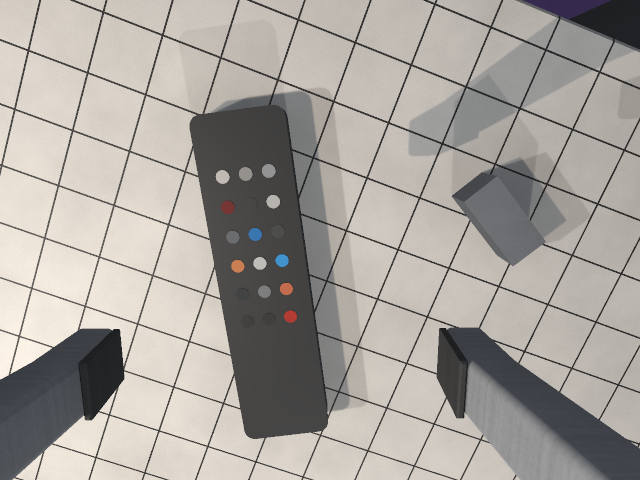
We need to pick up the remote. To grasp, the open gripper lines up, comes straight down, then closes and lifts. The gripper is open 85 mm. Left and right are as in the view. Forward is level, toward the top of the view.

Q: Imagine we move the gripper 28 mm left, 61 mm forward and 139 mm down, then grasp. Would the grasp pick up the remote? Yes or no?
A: Yes
